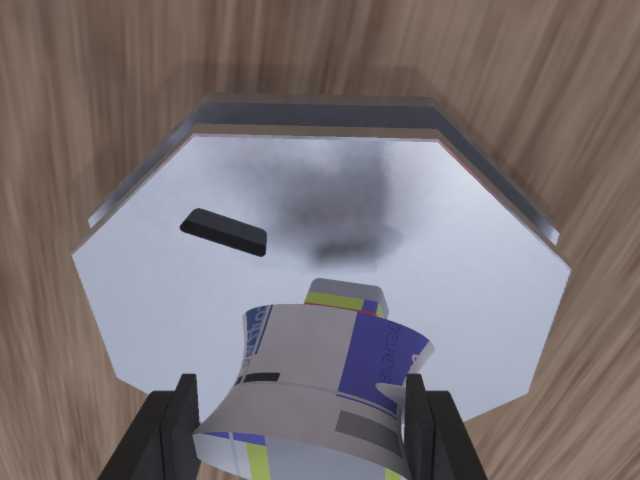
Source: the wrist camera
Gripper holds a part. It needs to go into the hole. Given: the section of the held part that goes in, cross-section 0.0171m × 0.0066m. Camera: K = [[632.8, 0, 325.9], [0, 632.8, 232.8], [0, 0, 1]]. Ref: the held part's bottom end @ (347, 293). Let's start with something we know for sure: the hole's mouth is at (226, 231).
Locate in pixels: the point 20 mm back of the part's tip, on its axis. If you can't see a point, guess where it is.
(324, 370)

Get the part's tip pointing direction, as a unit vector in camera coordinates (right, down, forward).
[0.23, -0.61, 0.76]

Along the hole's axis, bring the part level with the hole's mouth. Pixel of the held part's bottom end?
(348, 271)

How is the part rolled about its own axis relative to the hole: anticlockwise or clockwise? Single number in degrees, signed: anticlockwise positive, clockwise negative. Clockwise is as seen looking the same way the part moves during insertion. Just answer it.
+24.1

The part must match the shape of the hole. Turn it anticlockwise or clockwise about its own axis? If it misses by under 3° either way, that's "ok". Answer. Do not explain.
Clockwise

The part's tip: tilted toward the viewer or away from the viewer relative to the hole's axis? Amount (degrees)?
1.4° away

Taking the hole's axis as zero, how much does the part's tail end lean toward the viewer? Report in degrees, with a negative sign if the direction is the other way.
+1.4

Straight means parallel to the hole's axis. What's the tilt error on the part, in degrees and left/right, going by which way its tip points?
10.7° right

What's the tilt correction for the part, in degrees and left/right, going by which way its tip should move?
10.7° left

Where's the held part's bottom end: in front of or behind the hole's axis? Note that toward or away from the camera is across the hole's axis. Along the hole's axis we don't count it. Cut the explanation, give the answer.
Behind

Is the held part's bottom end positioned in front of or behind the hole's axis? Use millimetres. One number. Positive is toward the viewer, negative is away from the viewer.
-6
